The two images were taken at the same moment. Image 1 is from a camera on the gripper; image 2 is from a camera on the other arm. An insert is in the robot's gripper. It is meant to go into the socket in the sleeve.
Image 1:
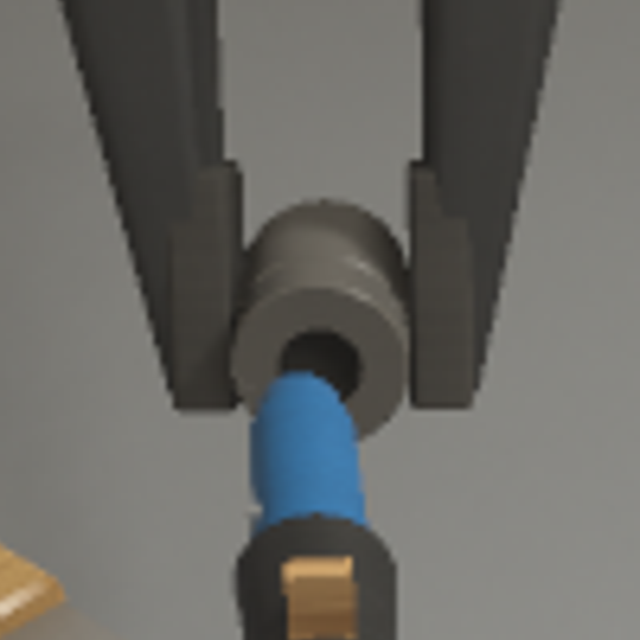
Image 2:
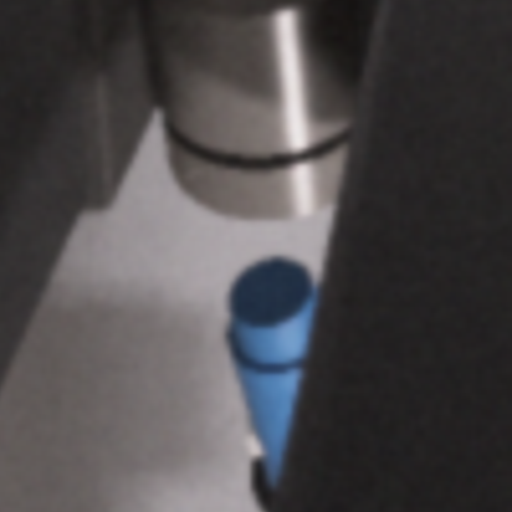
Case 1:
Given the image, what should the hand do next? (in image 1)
Swing the insert's rear end 5° left and 3° towards the camera, pivoting on its leading end. Move the insert 1.8 mm right and 3.4 mm away from the camera. Then guide it straight in.
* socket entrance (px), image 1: (320, 369)
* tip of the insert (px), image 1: (299, 408)
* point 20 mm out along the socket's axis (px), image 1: (313, 462)
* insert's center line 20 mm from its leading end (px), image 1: (310, 523)
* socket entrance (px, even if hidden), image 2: (277, 140)
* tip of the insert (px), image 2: (270, 291)
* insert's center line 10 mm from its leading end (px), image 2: (288, 355)
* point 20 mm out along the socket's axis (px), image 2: (293, 290)
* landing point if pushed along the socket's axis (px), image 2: (256, 170)
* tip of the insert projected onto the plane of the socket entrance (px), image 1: (305, 338)
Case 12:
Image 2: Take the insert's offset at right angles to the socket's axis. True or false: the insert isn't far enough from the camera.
True
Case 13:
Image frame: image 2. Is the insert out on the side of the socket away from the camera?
No
